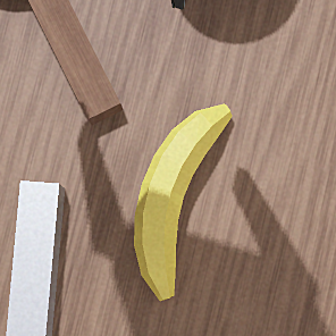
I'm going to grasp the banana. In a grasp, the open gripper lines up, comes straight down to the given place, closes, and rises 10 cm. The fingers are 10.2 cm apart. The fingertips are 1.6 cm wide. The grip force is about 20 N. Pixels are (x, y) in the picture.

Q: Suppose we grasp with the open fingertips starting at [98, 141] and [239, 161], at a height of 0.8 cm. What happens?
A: It's held firmly, and lifts cleanly.
